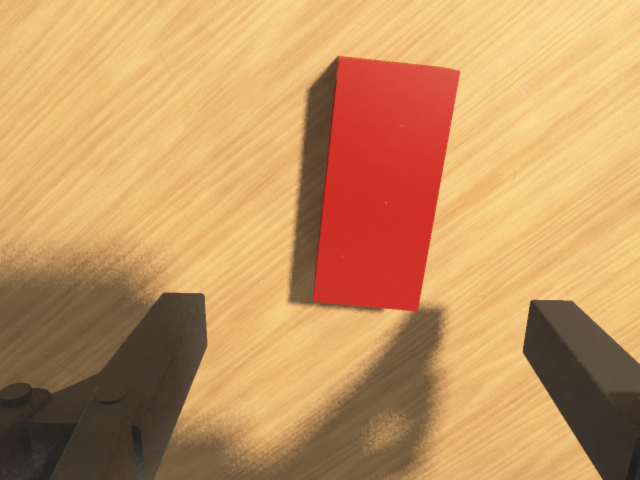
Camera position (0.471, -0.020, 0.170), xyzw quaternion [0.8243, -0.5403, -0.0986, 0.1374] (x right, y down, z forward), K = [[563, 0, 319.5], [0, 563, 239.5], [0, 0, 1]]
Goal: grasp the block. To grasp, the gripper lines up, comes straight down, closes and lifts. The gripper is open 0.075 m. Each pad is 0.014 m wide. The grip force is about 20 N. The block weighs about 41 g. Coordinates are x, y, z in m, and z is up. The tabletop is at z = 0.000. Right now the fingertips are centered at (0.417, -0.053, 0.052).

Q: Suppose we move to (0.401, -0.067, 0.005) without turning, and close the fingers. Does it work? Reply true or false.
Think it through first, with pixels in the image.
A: Open fingertips: (260, 309) and (492, 313)
Their height above the table: 0.005 m
Way in: clear.
Between the pads: nothing. They close 0.002 m to the side of it.
Answer: false

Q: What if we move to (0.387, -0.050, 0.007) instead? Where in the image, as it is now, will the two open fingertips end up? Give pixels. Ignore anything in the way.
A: (193, 329) and (423, 334)

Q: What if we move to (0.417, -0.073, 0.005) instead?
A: (294, 274) and (532, 279)
